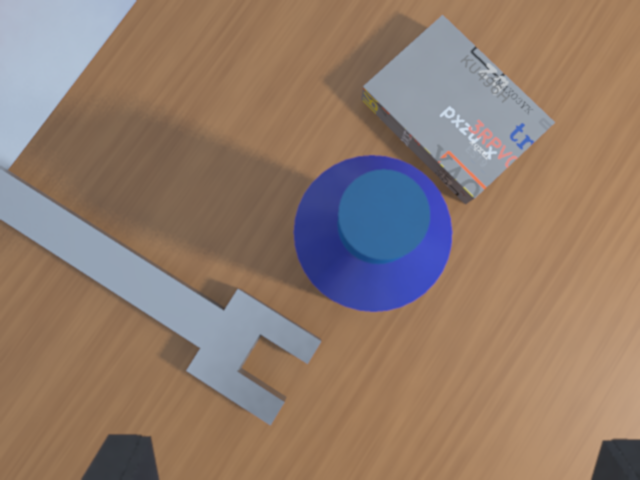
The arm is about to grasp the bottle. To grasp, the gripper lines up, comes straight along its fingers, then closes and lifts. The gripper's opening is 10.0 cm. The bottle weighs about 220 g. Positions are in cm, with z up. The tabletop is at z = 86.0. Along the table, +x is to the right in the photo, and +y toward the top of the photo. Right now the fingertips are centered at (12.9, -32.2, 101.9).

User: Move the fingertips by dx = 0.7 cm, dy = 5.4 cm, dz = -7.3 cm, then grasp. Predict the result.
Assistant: It's held firmly, and lifts cleanly.

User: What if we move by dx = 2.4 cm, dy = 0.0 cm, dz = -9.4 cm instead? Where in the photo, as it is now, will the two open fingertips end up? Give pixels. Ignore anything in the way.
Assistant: (292, 387) and (527, 389)
